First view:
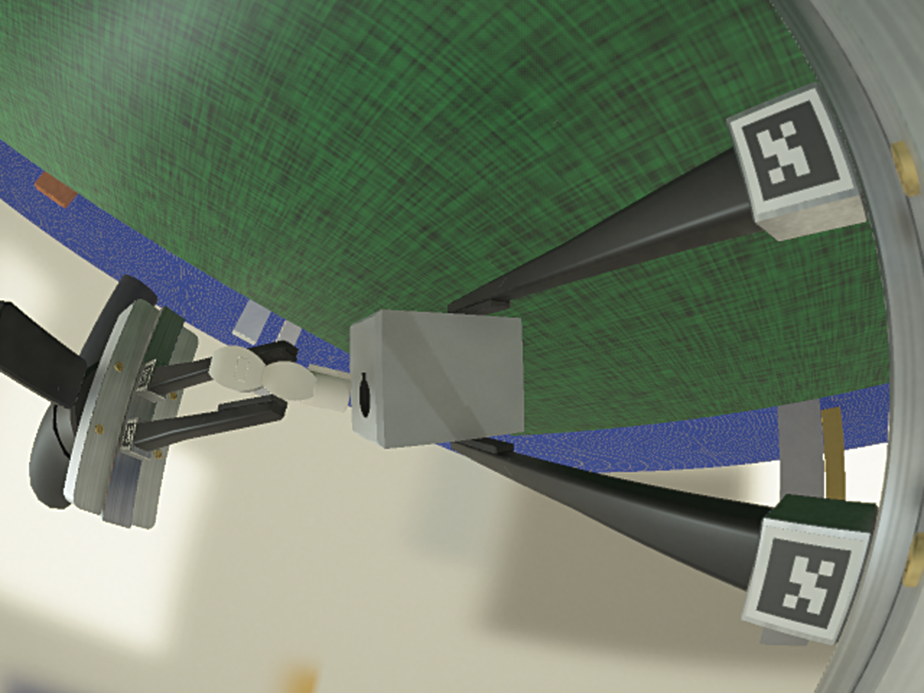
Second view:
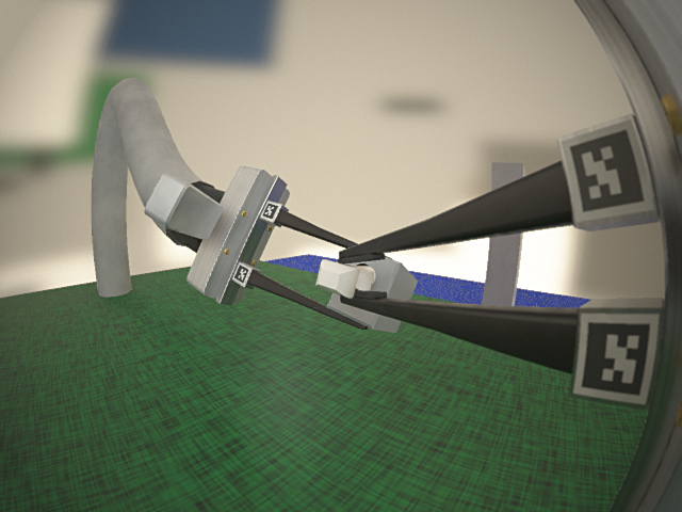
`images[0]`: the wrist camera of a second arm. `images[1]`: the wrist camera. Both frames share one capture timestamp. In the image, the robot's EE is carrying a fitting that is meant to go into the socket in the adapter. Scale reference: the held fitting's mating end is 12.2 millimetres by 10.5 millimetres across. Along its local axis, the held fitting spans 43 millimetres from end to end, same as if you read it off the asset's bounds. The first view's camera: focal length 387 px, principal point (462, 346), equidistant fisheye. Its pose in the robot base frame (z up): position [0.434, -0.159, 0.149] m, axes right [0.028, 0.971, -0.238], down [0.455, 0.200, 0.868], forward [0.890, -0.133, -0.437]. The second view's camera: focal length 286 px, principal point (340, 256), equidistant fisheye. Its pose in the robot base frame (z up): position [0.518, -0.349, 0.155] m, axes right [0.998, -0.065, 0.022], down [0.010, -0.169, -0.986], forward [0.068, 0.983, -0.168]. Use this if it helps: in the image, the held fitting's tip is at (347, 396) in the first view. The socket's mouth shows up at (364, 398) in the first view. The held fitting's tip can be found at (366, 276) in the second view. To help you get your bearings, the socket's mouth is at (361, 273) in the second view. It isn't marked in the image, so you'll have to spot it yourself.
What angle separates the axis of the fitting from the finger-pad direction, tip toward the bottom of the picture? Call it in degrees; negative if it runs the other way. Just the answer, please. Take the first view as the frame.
0
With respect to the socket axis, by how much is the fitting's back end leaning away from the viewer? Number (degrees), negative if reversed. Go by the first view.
5
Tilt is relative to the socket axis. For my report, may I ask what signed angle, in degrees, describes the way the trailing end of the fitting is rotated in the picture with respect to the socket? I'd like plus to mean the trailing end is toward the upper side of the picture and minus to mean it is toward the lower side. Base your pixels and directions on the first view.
+14°
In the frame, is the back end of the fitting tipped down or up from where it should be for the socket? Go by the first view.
up
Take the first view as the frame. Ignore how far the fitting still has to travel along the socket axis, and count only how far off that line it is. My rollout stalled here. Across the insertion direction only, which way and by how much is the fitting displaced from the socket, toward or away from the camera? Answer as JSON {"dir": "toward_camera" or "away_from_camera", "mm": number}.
{"dir": "away_from_camera", "mm": 5.0}
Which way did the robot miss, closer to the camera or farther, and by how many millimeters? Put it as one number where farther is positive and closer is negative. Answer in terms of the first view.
+5.0 mm
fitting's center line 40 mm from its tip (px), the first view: (222, 366)
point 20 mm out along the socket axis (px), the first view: (298, 400)
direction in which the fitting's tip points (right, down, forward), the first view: [0.89, 0.24, 0.40]
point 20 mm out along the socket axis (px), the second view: (346, 264)
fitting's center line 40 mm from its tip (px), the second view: (331, 278)
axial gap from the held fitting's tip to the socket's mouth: 4.0 mm
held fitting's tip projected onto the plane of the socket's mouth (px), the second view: (369, 277)
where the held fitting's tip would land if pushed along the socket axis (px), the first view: (359, 395)
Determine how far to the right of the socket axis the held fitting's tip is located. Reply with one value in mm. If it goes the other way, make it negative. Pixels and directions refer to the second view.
4.3
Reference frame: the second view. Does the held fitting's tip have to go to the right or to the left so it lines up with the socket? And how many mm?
left, 4.3 mm
